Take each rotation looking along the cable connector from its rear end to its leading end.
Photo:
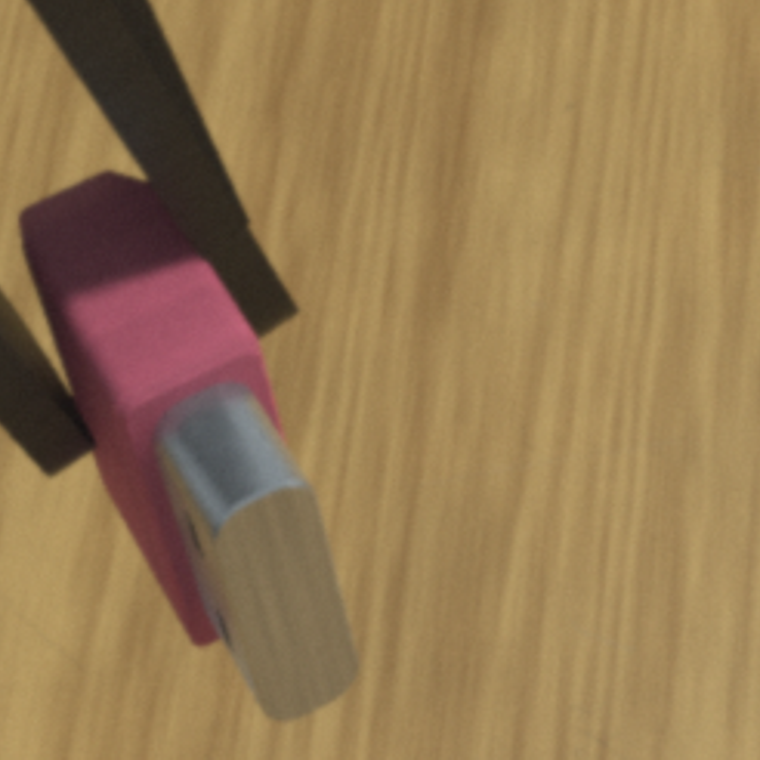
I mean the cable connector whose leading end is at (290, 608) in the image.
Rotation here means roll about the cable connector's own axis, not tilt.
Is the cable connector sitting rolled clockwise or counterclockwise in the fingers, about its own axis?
counterclockwise
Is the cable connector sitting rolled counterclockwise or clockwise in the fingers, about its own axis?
counterclockwise
